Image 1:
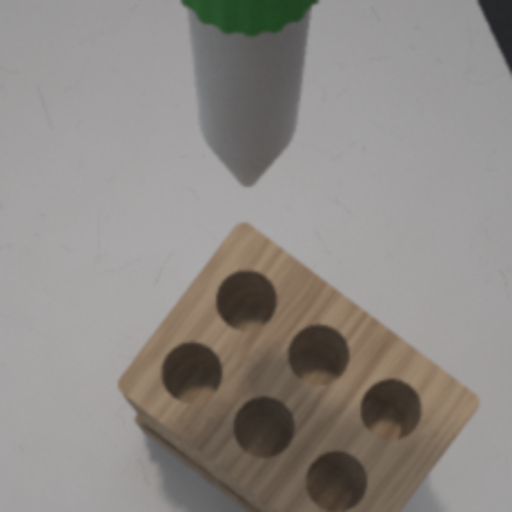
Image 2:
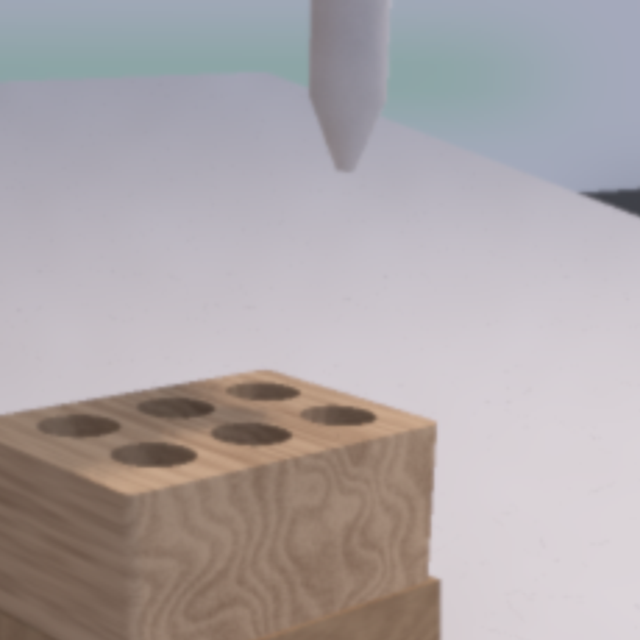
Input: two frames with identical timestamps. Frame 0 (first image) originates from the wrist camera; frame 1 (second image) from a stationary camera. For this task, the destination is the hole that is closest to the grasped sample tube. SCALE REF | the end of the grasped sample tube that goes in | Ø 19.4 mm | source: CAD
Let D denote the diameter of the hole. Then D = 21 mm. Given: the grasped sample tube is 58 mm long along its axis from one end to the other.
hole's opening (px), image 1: [246, 300]
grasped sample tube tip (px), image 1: [247, 176]
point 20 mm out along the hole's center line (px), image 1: [246, 271]
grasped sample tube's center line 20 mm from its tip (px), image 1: [248, 106]
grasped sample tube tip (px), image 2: [345, 170]
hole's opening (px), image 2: [338, 415]
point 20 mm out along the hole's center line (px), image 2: [340, 342]
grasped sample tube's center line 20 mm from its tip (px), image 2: [347, 86]
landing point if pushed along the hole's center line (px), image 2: [337, 415]
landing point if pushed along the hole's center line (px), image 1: [246, 301]

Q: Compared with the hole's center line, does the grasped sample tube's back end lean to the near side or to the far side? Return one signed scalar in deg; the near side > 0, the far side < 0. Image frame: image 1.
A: 0.0
